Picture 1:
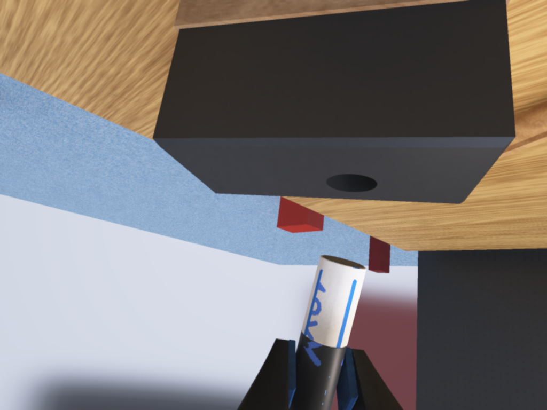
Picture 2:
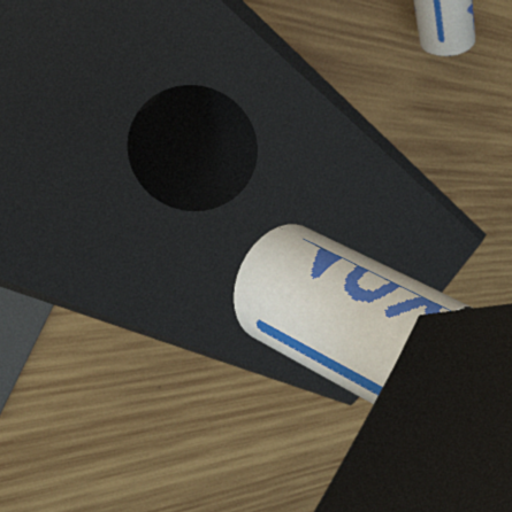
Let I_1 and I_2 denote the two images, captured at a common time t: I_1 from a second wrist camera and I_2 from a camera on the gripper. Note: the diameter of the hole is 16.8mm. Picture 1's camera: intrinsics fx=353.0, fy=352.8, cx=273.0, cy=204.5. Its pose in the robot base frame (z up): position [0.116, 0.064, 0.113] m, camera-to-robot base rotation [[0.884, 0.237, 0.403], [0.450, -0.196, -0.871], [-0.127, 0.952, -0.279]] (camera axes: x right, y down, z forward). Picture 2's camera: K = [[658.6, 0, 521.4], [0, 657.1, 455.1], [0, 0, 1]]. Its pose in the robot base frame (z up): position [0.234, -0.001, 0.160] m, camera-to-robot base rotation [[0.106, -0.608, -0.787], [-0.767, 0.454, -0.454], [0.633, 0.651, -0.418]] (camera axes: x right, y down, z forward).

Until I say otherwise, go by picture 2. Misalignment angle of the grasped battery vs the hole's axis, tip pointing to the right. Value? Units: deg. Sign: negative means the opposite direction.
-17

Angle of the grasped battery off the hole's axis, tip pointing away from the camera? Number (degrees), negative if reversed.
-7

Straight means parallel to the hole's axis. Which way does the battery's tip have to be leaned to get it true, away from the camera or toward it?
Away

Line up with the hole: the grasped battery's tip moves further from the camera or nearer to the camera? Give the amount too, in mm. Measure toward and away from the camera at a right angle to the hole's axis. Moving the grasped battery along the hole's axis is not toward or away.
1.6 mm nearer

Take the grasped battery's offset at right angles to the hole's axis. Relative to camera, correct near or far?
Near

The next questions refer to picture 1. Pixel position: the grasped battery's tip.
(343, 260)

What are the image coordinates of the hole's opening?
(351, 183)

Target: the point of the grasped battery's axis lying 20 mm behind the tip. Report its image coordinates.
(327, 323)

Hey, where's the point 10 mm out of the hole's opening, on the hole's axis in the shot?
(349, 212)

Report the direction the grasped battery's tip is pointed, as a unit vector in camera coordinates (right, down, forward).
[0.24, -0.97, -0.02]

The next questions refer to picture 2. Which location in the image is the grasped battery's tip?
(281, 283)

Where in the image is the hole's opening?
(196, 152)

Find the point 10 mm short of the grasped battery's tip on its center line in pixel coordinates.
(346, 317)

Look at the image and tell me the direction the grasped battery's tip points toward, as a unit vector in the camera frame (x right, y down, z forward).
[-0.85, -0.46, 0.27]

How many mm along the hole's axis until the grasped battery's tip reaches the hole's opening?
26.7 mm

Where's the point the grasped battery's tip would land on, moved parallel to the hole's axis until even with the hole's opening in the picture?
(185, 176)

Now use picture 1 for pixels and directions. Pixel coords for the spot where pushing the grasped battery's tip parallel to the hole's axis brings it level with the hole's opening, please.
(349, 179)
